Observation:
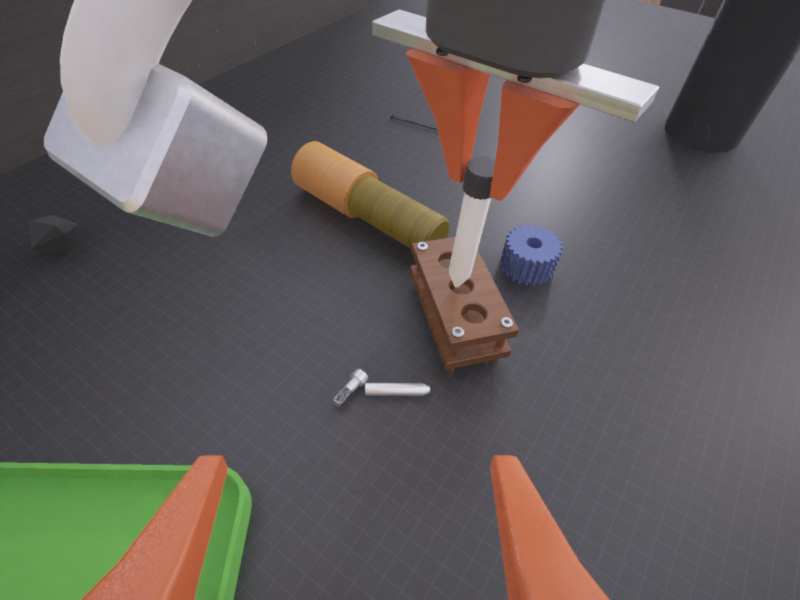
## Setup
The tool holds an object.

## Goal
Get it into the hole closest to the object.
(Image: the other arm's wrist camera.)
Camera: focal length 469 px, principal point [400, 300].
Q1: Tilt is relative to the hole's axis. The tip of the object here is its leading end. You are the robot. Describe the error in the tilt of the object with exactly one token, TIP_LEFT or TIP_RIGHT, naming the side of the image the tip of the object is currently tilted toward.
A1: TIP_LEFT
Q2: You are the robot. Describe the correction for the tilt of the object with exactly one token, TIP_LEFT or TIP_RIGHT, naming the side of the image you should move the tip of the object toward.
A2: TIP_RIGHT
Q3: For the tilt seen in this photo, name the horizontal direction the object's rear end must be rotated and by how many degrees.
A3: Left, 2°
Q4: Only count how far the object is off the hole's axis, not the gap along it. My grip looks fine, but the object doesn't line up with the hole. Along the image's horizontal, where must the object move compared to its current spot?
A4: To the right of it.
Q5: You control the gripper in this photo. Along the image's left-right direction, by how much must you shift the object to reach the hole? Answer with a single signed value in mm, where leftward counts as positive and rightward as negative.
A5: -2.5 mm
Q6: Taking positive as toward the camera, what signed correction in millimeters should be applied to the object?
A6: -2.2 mm
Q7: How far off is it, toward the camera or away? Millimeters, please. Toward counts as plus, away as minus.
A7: +2.2 mm
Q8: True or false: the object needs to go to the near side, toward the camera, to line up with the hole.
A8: False
